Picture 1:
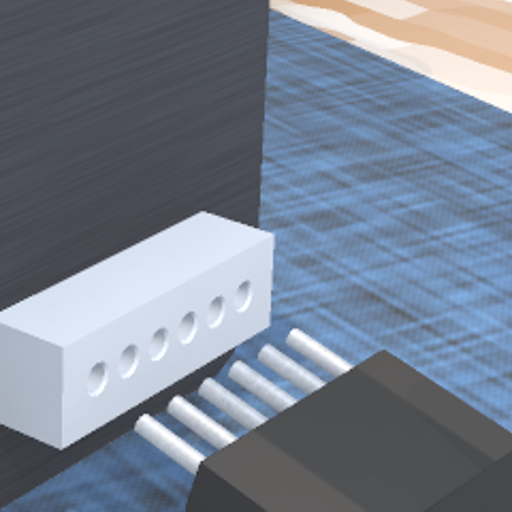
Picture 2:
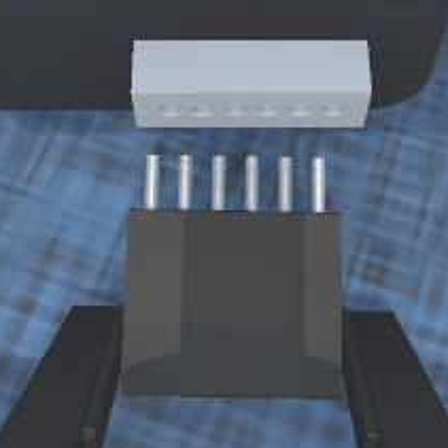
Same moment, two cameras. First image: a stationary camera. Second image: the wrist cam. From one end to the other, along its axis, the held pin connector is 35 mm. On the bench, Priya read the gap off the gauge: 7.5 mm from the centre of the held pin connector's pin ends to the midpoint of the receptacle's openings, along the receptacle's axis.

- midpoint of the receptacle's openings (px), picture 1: (173, 336)
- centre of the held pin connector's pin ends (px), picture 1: (219, 377)
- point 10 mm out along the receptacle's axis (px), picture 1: (254, 365)
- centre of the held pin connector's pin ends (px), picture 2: (235, 157)
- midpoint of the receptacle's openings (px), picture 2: (250, 110)
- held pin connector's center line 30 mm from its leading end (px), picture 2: (232, 359)
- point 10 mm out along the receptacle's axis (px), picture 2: (251, 168)
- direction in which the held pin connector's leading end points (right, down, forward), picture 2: [0.02, -0.97, 0.25]
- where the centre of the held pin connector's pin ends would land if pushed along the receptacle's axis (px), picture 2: (235, 114)
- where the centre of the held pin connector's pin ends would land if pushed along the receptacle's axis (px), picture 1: (159, 354)
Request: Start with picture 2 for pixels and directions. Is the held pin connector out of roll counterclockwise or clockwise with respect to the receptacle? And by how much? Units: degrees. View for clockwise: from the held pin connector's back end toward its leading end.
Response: 0.0°
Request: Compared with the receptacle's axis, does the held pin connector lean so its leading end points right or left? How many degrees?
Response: right, 1.4°
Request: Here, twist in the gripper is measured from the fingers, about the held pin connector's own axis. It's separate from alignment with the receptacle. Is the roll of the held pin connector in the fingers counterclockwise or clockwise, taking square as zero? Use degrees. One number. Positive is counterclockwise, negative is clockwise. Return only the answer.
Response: 0.0
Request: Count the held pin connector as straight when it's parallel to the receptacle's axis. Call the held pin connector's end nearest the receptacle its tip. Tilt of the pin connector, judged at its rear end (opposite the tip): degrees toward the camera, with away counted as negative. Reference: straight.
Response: -15.2°
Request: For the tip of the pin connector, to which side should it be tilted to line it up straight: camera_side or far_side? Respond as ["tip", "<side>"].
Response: ["tip", "far_side"]
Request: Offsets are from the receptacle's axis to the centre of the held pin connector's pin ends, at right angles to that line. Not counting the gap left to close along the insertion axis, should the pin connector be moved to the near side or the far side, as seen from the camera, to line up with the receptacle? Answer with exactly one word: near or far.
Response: near
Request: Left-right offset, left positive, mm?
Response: 2 mm
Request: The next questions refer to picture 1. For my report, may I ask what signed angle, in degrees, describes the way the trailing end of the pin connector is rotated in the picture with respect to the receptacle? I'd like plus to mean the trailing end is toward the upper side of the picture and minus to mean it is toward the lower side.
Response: -13.5°
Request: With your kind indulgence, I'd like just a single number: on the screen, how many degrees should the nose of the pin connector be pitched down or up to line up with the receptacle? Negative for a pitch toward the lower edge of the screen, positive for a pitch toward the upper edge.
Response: -13.5°
